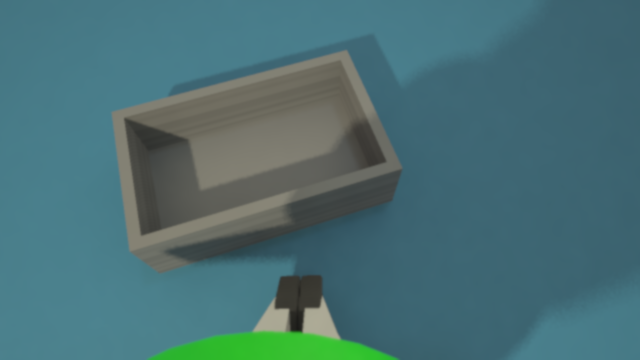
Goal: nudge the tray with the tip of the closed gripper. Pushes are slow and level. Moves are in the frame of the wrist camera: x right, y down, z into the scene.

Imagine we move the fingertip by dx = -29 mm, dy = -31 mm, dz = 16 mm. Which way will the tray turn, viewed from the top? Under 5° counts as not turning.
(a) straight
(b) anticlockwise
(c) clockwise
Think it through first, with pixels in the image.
The push goes from (301, 297) to (225, 204).
In the image, it goes mostly up.
The center of mass is at (257, 162). Projected to the push's height, it's at (259, 167).
The push's line passes left of the center of mass.
Pushing up, left of the center of mass, turns it clockwise.
Answer: c

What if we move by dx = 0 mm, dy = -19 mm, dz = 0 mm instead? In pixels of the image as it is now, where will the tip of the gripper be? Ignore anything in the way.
(301, 242)
